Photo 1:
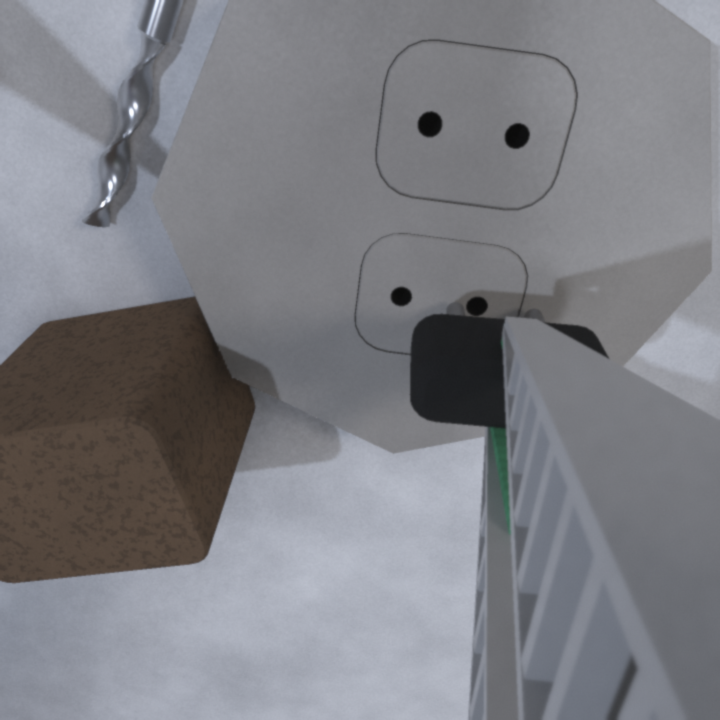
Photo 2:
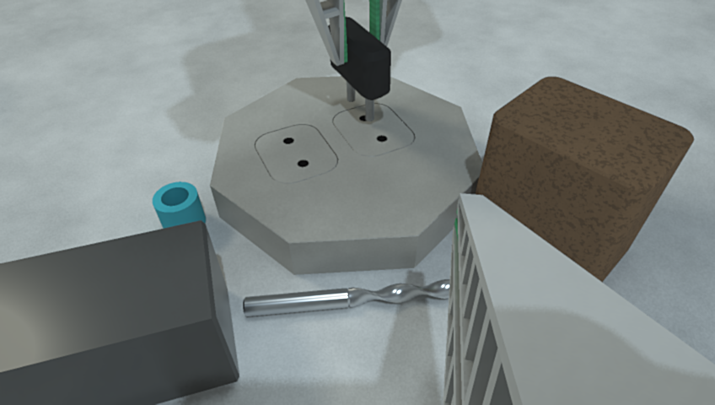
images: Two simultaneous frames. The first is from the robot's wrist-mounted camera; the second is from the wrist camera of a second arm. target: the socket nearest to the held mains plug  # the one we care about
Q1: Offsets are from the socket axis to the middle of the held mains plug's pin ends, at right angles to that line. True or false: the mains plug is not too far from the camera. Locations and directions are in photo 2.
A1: False
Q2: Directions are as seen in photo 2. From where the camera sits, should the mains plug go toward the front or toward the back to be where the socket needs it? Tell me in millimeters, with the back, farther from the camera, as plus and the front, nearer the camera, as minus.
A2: -11.7 mm
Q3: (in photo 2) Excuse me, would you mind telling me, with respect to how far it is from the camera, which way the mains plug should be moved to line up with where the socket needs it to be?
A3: Nearer the camera
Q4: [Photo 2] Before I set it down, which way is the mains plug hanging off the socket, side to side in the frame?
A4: Left
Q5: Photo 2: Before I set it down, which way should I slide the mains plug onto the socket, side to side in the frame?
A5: Right
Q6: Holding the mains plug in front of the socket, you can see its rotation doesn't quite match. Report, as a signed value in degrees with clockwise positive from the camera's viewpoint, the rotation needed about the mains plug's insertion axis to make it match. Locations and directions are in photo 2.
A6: +3.6 degrees
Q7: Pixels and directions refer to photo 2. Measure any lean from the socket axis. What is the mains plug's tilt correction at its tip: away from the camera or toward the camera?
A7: The tip needs 2.6° toward the camera.
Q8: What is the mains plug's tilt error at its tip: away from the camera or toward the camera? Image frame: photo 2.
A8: The tip is off by 2.6° away from the camera.
